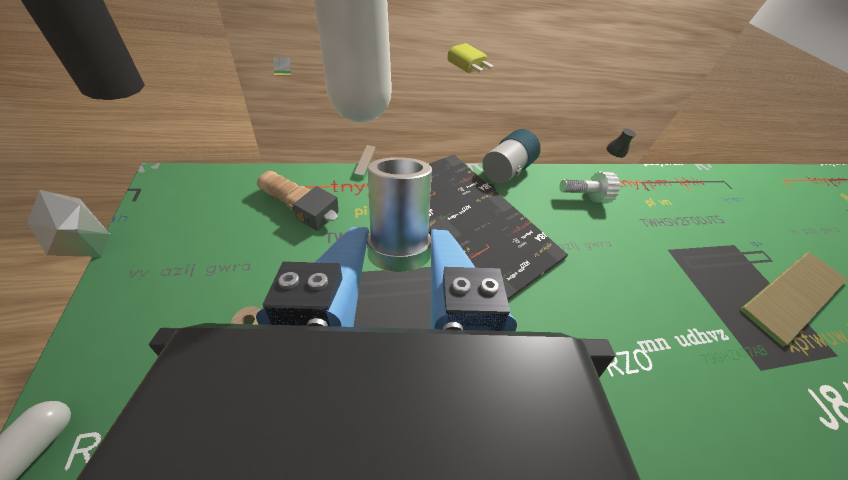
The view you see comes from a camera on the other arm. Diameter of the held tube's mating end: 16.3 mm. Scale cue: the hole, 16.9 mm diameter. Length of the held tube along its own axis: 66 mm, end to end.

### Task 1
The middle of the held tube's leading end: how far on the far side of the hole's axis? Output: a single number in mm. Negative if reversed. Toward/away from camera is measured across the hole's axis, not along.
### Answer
-24.8

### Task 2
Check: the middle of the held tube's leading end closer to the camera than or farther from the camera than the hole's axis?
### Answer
Closer

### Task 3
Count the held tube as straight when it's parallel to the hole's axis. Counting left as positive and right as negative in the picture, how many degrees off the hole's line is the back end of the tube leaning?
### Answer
3°

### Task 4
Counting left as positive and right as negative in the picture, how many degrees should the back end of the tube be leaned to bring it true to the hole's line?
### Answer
-3°
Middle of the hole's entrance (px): [399, 166]
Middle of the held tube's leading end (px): [362, 121]
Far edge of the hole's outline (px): [398, 159]
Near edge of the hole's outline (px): [401, 174]
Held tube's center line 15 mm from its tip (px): [356, 57]
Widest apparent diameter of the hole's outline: 46 px
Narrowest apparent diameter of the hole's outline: 15 px
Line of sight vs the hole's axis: 72°
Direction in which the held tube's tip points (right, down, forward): [0.00, 0.87, 0.49]
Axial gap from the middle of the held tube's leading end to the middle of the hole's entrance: 20.6 mm
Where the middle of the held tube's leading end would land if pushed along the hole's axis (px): [366, 193]
